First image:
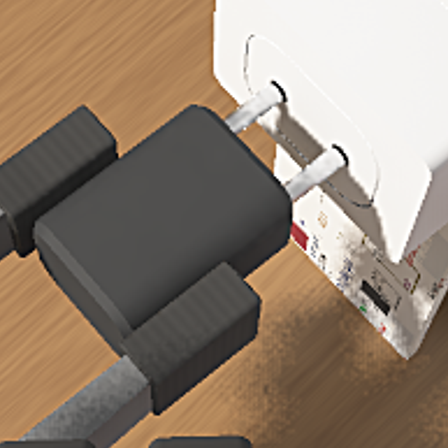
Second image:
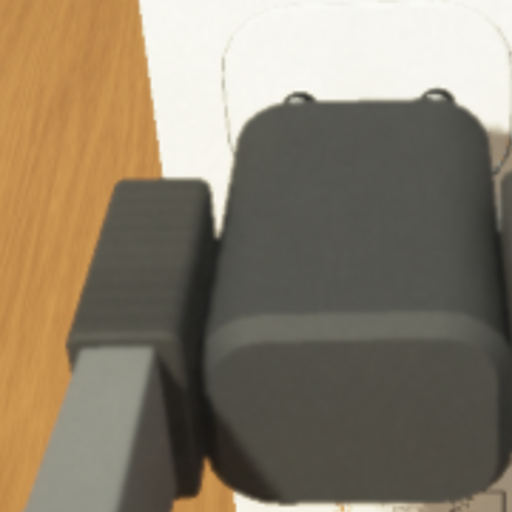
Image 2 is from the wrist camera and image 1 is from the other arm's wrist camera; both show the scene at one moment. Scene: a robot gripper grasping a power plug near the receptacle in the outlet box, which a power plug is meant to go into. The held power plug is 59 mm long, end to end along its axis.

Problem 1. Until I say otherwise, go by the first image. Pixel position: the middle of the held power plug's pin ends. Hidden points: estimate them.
(307, 122)

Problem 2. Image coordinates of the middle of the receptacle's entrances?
(309, 122)

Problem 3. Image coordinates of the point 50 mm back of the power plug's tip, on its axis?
(117, 268)

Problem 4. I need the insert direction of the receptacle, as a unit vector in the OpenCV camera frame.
[0.78, -0.60, 0.20]

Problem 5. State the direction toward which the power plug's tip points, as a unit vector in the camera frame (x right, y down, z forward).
[0.78, -0.60, 0.20]

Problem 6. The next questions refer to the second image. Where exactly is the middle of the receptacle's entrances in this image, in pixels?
(368, 105)

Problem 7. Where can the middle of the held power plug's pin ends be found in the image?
(366, 107)

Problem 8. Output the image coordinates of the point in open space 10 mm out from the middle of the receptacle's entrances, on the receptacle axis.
(367, 146)

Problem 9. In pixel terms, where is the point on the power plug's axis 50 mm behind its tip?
(358, 359)

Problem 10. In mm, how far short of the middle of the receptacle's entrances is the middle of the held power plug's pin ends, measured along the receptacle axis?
0.2 mm

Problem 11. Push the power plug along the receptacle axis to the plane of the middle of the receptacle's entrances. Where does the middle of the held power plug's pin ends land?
(366, 107)

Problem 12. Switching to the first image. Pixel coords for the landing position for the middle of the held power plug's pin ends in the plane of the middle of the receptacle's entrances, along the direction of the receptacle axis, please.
(308, 122)

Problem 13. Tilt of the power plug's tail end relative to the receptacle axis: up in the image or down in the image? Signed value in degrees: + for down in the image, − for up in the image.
0
